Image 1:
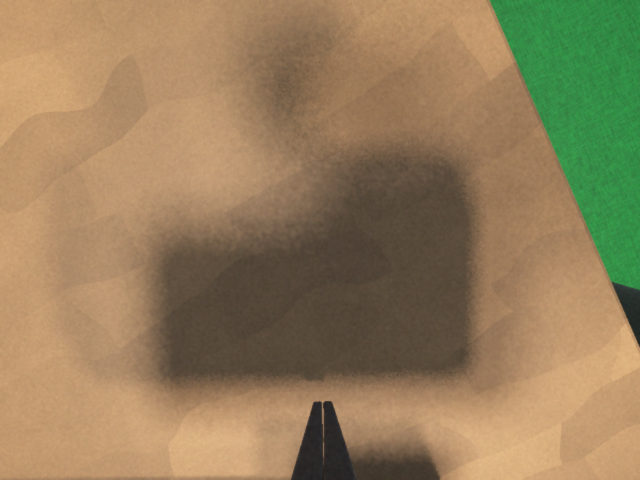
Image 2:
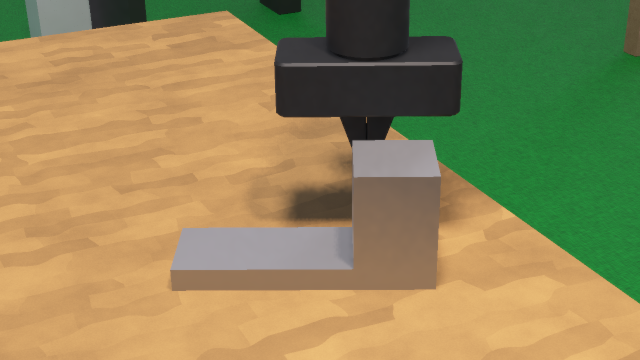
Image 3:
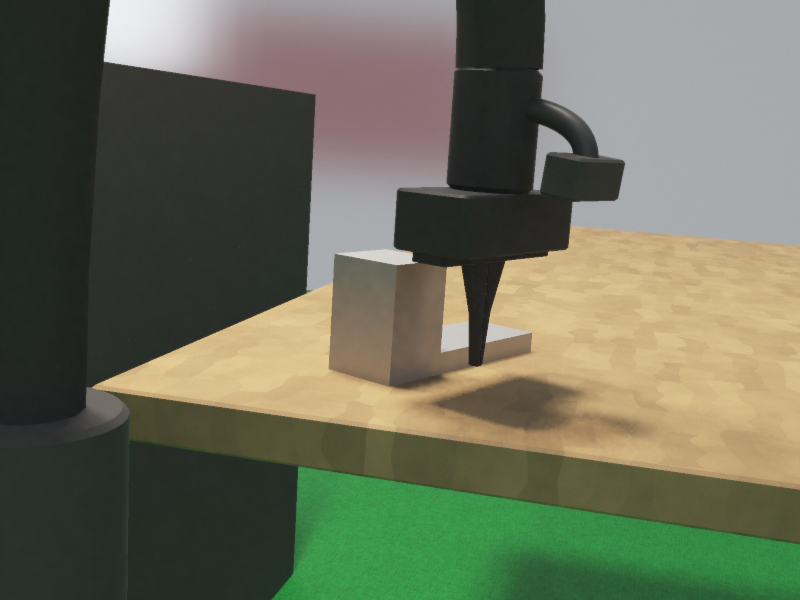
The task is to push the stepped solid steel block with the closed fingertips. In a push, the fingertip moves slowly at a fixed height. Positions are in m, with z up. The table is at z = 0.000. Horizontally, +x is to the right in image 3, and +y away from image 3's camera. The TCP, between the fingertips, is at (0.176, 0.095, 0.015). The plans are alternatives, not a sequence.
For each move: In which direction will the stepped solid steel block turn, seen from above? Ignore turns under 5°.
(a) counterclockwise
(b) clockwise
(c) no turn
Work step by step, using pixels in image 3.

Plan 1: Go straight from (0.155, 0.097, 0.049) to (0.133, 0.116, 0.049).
Center of mass: (410, 324)
Path: (445, 308) to (409, 300)
Looking along the push, its line passes 0.021 m left of the center of mass.
Pushing on the left turns it clockwise.
Answer: b

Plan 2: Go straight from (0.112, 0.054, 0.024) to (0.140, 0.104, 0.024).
Center of mass: (410, 324)
Path: (369, 361) to (417, 344)
Looking along the push, its line passes 0.022 m right of the center of mass.
The fingertip meets that side 79° from head-on, so it slides along it, and the force ends up near the center of mass.
Answer: c

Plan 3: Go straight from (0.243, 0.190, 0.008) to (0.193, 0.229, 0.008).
Center of mass: (410, 324)
Path: (557, 347) to (482, 332)
Looking along the push, its line passes 0.104 m right of the center of mass.
Pushing on the right turns it counterclockwise.
Answer: a

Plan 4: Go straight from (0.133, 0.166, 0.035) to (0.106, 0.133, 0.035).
Center of mass: (410, 324)
Path: (406, 308) to (365, 314)
Looking along the push, its line passes 0.018 m right of the center of mass.
Pushing on the right turns it counterclockwise.
Answer: a

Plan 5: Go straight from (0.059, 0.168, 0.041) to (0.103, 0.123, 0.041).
Center of mass: (410, 324)
Path: (299, 291) to (360, 308)
Looking along the push, its line passes 0.037 m right of the center of mass.
Pushing on the right turns it counterclockwise.
Answer: a

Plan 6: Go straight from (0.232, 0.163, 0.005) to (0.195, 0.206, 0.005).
Center of mass: (410, 324)
Path: (548, 360) to (488, 342)
Looking along the push, its line passes 0.087 m right of the center of mass.
Pushing on the right turns it counterclockwise.
Answer: a
